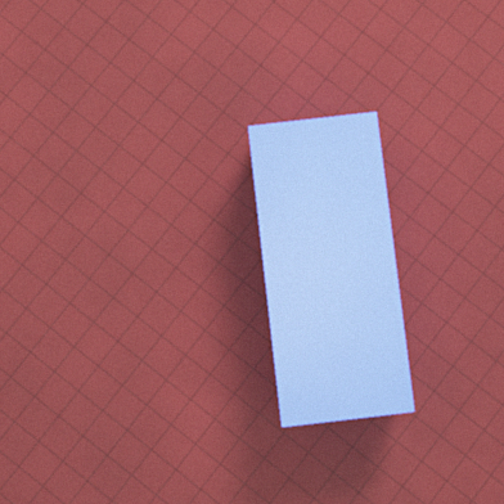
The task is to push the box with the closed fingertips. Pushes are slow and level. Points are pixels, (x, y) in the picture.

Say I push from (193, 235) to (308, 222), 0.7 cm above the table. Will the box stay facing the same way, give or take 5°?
No.
